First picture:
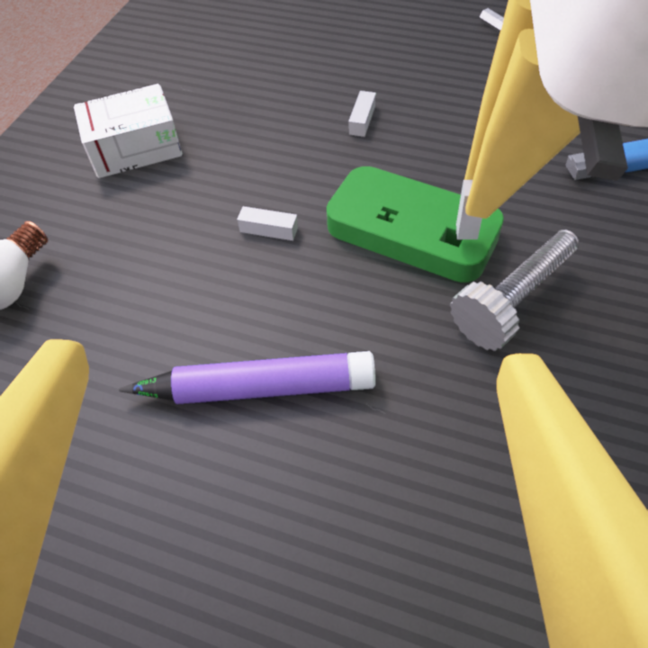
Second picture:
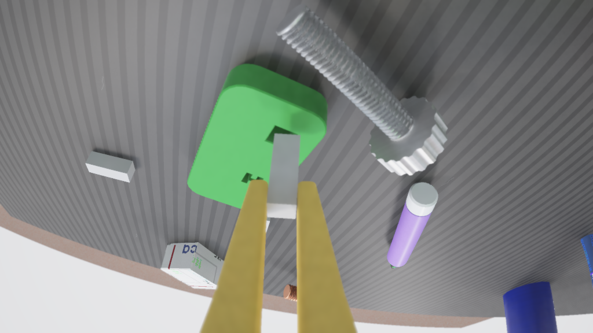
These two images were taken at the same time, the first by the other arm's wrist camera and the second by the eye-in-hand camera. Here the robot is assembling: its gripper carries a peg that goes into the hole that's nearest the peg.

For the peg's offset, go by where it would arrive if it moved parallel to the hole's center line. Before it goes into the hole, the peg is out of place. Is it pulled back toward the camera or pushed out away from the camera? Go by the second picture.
Pulled back
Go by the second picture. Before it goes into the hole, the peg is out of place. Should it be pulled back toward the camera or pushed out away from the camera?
Pushed out
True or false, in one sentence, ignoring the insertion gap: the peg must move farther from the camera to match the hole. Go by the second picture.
True, it must move farther from the camera.
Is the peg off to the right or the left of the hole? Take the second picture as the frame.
It's off to the right.
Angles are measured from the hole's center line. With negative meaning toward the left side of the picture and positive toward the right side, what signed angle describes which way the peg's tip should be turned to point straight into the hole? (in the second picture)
+3°
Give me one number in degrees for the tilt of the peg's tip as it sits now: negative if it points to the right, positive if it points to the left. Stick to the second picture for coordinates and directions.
+3°
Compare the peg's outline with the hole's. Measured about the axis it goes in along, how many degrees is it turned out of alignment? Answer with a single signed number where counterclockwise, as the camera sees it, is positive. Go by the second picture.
+24 degrees
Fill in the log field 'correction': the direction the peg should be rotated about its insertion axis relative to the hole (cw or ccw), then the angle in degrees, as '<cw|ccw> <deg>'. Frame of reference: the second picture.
cw 24
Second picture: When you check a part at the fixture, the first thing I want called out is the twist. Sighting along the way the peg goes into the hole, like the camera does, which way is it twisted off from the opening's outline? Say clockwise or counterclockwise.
counterclockwise
